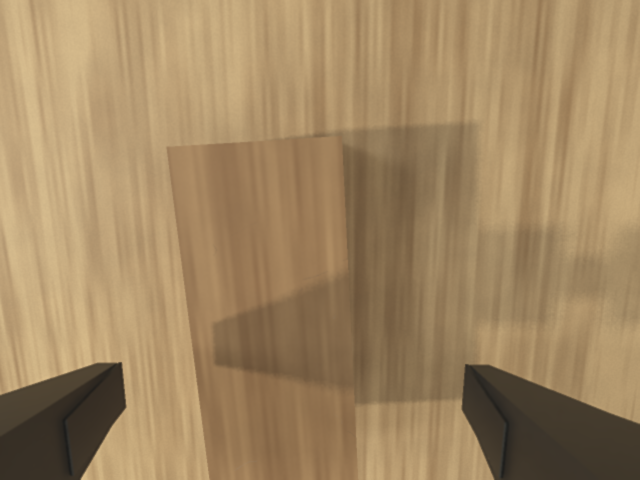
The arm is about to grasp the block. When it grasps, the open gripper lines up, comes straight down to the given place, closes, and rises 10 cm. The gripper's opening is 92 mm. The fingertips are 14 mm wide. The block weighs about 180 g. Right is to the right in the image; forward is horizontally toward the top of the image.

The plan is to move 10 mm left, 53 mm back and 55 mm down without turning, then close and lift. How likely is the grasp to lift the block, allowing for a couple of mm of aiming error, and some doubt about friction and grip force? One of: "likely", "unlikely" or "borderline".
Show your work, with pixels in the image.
Open fingertips: (172, 429) and (388, 430)
Their height above the table: 17 mm
Way in: clear.
The fingers overlap it by 33 mm from their tips.
Width at the pads: 50 mm
Once gripped, the pads press on it head-on.
Weight: about 180 g
Center of mass: (278, 300), 57 mm horizontally from the middle of where it's gripped
The pads can hold that.
Answer: likely

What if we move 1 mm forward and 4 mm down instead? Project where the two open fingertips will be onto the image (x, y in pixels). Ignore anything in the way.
(130, 374) and (459, 376)

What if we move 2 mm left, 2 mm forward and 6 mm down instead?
(126, 367) and (448, 369)

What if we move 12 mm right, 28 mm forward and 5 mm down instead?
(166, 280) and (507, 282)

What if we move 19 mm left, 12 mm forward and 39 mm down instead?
(119, 296) and (377, 297)

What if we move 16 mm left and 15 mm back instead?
(73, 432) and (402, 434)

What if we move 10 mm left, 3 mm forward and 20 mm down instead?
(120, 340) and (410, 342)
